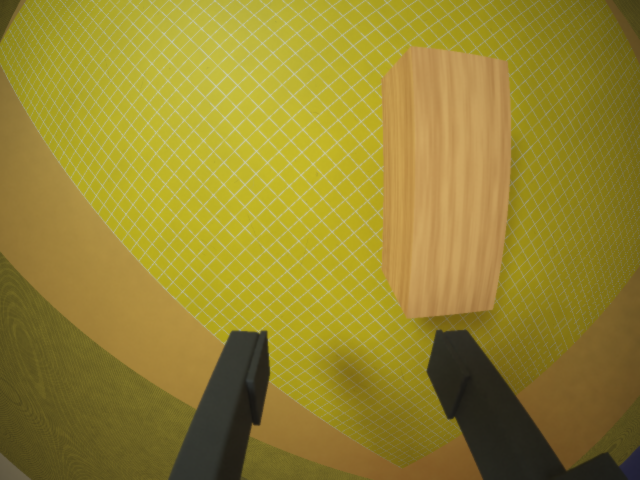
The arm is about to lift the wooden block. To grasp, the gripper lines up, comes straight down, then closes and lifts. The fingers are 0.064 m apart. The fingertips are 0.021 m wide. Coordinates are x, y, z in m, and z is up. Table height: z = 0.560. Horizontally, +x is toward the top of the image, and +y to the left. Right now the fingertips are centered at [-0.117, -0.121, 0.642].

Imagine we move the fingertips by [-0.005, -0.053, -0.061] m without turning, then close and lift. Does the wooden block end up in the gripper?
No.

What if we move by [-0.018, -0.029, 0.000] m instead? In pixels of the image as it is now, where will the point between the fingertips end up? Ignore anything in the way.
[417, 384]

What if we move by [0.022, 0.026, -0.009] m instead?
[284, 293]

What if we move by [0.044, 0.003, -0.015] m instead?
[343, 232]

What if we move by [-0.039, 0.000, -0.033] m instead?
[342, 375]
